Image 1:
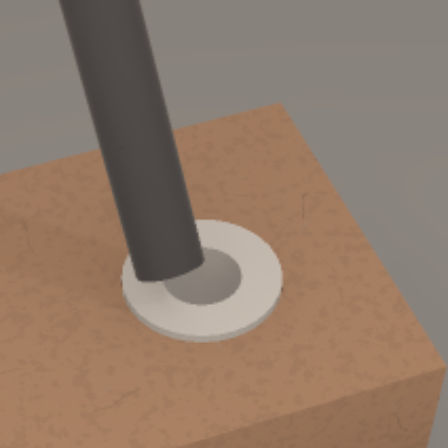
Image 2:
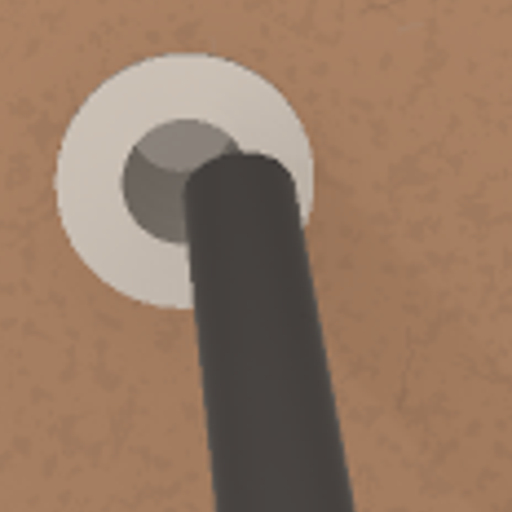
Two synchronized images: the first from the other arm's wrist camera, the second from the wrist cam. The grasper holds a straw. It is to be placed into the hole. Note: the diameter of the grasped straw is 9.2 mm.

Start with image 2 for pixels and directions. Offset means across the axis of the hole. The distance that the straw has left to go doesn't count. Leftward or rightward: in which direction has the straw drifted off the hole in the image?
Rightward
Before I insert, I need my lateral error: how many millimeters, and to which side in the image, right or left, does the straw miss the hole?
4 mm, right
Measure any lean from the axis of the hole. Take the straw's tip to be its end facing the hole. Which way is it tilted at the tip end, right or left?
left
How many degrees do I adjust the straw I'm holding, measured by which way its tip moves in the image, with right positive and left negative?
3°
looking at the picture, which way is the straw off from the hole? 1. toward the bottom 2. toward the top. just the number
1
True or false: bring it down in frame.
False
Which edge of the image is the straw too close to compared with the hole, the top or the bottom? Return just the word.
bottom
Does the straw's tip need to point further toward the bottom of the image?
Yes
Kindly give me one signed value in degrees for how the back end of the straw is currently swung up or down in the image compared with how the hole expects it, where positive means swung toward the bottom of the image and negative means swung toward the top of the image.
+30°
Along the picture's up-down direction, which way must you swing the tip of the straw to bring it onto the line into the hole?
Downward
